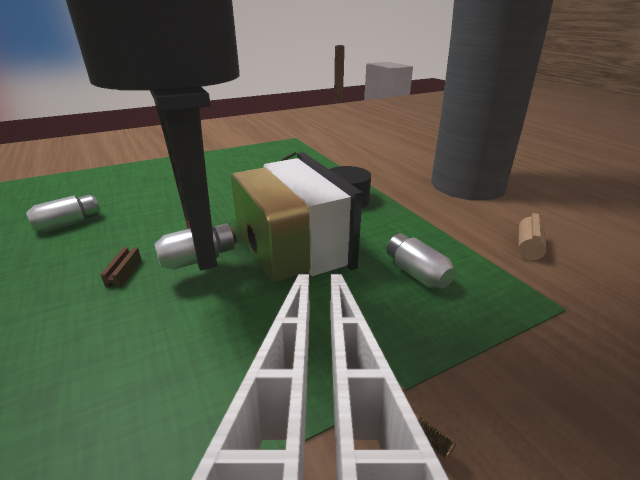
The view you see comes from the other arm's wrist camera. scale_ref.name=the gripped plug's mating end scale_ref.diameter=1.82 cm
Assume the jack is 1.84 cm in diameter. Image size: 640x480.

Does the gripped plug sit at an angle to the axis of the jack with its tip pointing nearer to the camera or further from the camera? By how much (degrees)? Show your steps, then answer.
If it were straight, the gripped plug would be seen about 79° from end-on
It's seen about 77° from end-on
Its rear end leans 79 - 77 = 2° nearer to the camera, so its tip points further from the camera
Answer: further, 2 deg
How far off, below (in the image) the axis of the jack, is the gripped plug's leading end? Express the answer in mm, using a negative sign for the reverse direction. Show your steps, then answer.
Tip at [233, 235], jack at [251, 238]
Gap along the axis ≈ 12.2 mm
Pushed straight in, it lands at [251, 231]
Its miss has a component of 7.0 px toward the top of the picture
Scale that way ≈ 1.45 px/mm
Offset = 7.0 / 1.45 = 4.8 mm
Answer: -4.8
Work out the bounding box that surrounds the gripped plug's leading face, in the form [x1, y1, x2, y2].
[230, 226, 237, 244]
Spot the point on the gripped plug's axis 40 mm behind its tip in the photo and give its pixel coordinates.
[172, 251]
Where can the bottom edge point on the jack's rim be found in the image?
[255, 250]
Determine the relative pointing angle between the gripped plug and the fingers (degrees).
90 deg
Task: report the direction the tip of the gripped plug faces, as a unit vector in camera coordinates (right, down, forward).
[0.87, -0.26, 0.42]
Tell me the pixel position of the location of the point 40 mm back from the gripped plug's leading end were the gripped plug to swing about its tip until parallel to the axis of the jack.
[172, 250]
